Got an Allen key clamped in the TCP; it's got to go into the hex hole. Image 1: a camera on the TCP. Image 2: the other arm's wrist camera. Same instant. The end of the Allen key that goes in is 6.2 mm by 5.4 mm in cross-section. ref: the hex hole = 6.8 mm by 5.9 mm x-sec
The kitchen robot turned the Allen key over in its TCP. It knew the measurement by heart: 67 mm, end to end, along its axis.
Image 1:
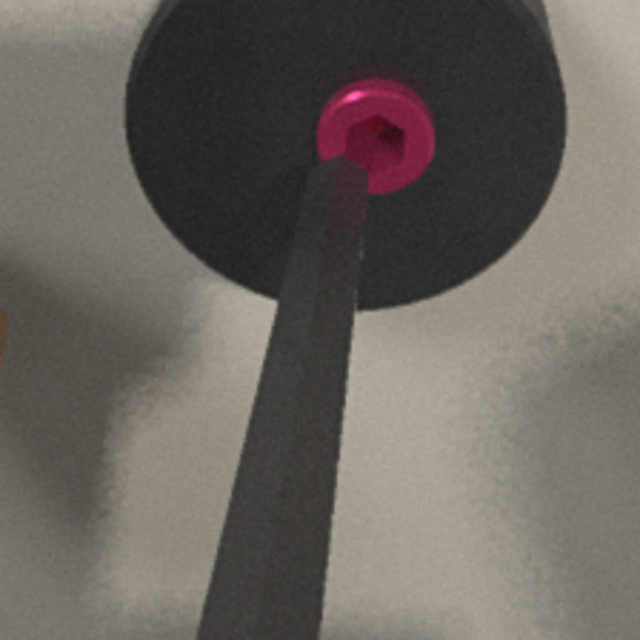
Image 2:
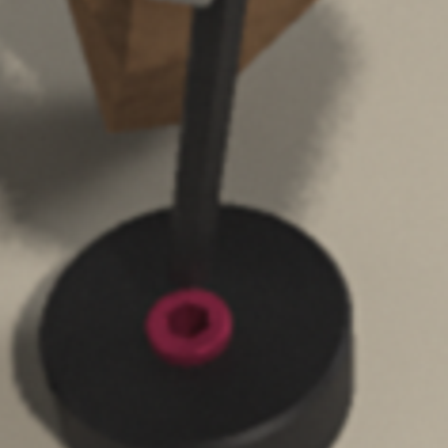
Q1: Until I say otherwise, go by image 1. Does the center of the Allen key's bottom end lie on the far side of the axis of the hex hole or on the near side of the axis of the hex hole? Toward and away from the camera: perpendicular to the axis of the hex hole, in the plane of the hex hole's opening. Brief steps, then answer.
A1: Image 1: tip at [338, 184], hex hole at [375, 144]
Image 2: tip at [186, 274], hex hole at [187, 320]
Let g be the gap along the axis, d the offset away from image 1's camera, and s the offset to the right in image 1
s ≈ -3.0 mm
In image 1 it looks 3.8 mm out along the axis: 0.51 g + 0.86 d + 0.02 s = 3.8
In image 2 it looks 0.9 mm across the axis (right is positive): -0.84 d - 0.54 s = 0.9
Solving: g = 6.1 mm, d = 0.9 mm
Final answer: Far side

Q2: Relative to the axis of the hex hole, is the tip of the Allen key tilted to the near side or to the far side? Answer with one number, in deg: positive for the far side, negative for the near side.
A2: +11
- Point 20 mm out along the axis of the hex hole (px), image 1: [364, 275]
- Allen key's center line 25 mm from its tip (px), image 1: [315, 322]
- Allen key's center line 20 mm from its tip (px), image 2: [198, 181]
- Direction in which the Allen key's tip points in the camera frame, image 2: [-0.14, 0.63, 0.77]
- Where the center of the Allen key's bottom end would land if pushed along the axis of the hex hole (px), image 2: [191, 302]
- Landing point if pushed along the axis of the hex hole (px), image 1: [343, 149]

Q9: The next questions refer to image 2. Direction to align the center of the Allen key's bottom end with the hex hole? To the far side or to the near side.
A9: Near side

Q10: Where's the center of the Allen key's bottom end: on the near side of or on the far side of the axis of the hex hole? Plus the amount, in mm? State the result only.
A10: 3.0 mm to the far side
